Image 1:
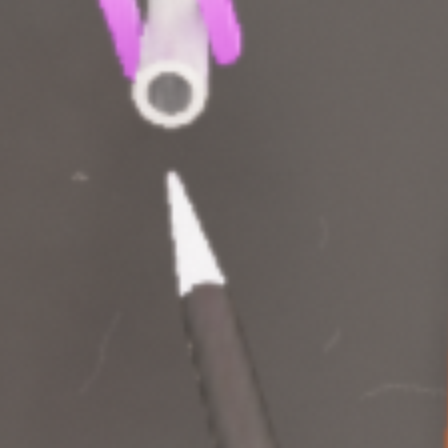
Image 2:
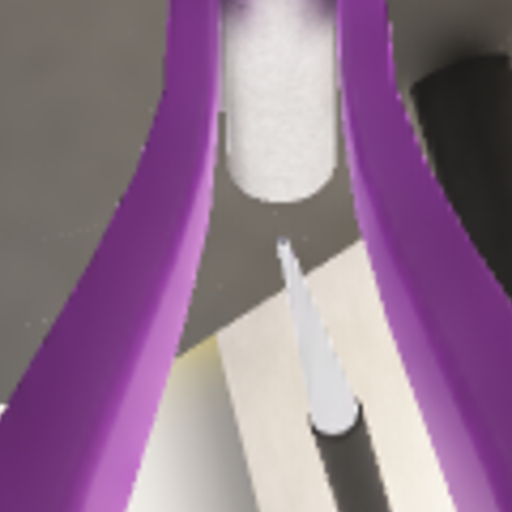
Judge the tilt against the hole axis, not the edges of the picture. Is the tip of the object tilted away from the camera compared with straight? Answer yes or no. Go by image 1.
yes
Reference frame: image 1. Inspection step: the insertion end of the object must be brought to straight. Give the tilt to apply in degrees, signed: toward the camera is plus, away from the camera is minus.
2°
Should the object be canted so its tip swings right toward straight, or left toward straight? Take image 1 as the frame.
Right
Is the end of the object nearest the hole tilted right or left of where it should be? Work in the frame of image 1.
left
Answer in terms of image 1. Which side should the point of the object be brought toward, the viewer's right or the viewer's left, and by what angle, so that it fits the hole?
The viewer's right, 10°
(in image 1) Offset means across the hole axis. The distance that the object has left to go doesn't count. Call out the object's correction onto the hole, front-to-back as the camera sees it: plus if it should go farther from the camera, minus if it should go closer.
-3.7 mm
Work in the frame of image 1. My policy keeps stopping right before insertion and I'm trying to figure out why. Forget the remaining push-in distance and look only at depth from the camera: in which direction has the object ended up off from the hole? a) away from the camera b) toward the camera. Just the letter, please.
a
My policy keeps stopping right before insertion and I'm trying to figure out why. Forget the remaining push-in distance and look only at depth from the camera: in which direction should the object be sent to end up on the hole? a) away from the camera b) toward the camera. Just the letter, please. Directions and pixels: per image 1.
b
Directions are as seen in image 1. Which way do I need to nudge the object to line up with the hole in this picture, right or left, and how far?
Left, 1.5 mm
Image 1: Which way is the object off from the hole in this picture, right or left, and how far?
Right, 1.5 mm
